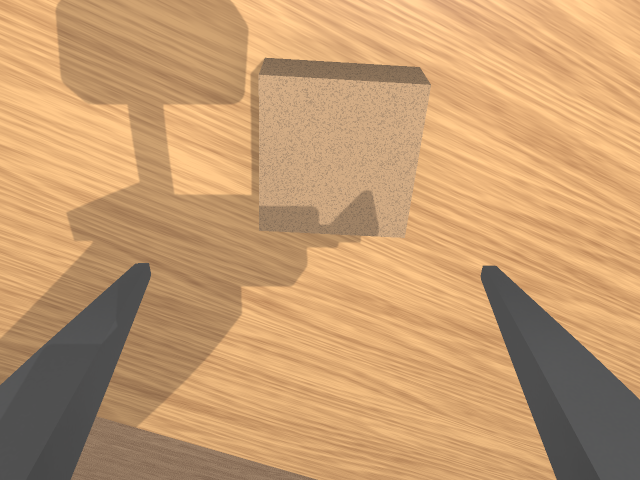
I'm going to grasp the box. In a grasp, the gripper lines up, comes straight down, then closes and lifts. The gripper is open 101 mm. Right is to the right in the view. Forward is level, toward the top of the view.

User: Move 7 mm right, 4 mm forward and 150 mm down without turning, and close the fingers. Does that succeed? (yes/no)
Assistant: yes
